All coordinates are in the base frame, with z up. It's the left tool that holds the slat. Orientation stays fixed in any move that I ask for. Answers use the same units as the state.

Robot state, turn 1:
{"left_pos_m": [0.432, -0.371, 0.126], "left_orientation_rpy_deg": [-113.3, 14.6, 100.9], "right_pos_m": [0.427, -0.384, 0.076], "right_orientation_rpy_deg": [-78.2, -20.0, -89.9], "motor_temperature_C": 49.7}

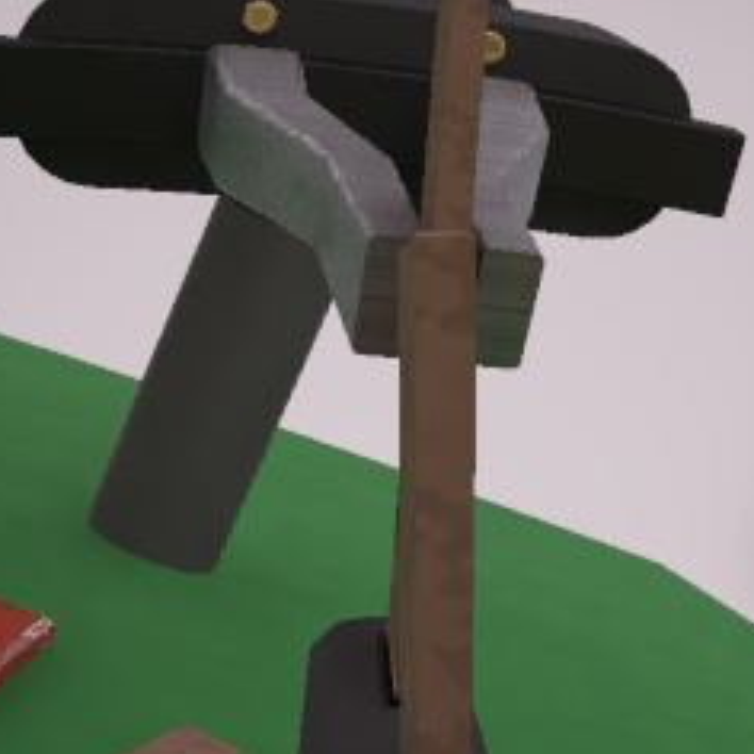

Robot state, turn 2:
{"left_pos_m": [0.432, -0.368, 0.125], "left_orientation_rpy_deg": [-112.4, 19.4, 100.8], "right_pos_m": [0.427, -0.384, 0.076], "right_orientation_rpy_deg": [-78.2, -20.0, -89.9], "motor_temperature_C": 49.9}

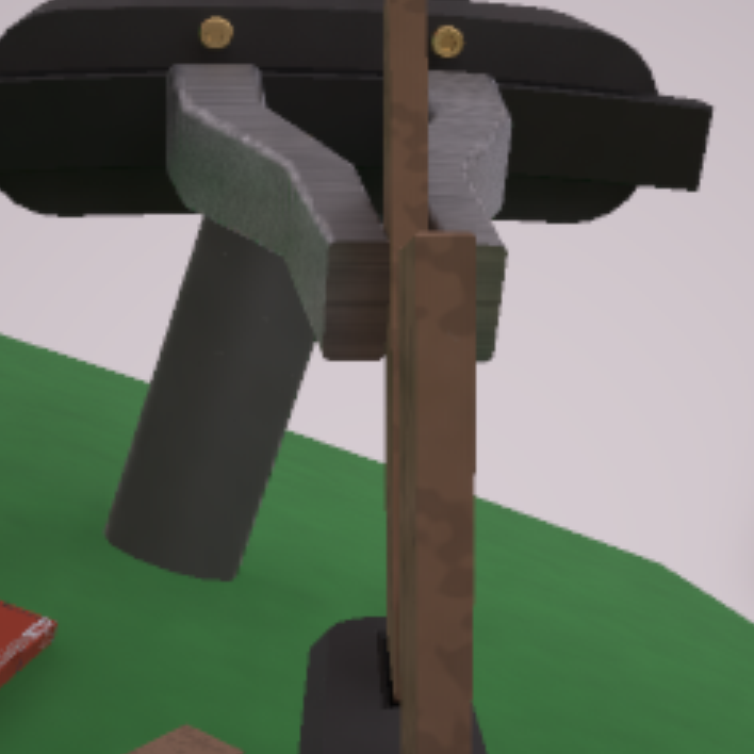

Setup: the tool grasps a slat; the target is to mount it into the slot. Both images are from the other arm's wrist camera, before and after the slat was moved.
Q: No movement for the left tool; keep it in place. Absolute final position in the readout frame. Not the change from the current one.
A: [0.432, -0.368, 0.125]
